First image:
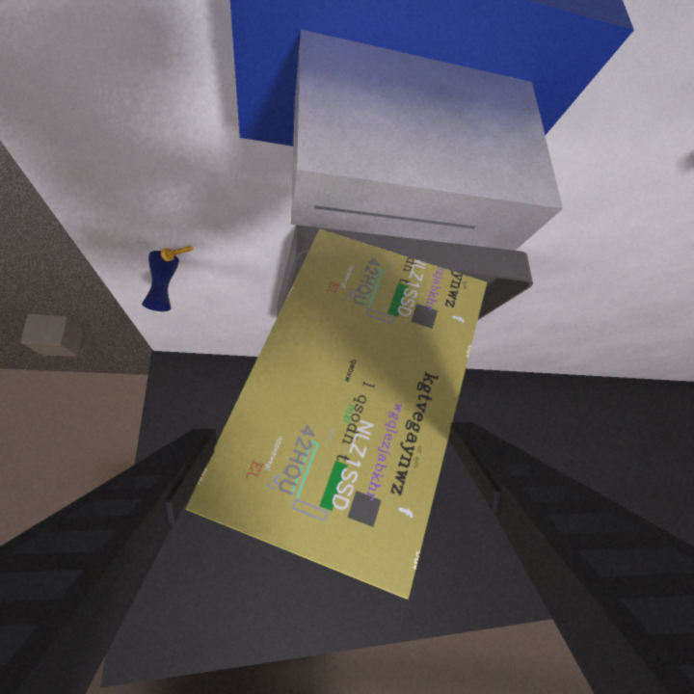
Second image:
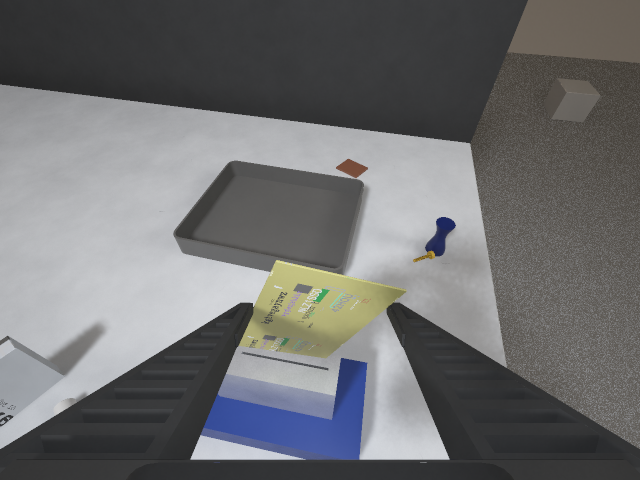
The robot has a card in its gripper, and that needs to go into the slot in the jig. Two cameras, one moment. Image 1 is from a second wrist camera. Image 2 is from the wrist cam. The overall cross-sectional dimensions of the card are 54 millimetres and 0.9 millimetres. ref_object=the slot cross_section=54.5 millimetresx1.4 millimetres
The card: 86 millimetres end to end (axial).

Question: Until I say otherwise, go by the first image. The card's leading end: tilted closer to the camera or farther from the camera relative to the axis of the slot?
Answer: Farther

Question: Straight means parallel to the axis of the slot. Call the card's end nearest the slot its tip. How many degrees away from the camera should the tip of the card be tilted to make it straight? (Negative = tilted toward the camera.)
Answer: -7.8°
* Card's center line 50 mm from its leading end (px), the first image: [347, 405]

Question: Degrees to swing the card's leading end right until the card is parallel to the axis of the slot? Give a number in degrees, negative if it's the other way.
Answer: -19.7

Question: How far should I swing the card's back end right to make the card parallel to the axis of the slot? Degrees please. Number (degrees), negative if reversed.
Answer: 19.7
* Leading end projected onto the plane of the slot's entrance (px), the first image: [398, 217]

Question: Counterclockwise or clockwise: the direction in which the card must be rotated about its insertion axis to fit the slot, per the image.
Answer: clockwise
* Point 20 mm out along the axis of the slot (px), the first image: [402, 273]
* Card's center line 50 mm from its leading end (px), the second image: [312, 315]
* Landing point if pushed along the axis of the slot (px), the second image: [284, 360]
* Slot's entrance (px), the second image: [284, 360]
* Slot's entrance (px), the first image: [398, 217]
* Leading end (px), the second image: [282, 351]
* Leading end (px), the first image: [401, 255]
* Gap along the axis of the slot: 13.8 mm

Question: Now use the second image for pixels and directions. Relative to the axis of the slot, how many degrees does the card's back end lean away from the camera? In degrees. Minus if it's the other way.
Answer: -8.9

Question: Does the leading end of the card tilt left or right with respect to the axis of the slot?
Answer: Left

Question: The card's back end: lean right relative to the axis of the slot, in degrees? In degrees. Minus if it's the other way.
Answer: 19.3
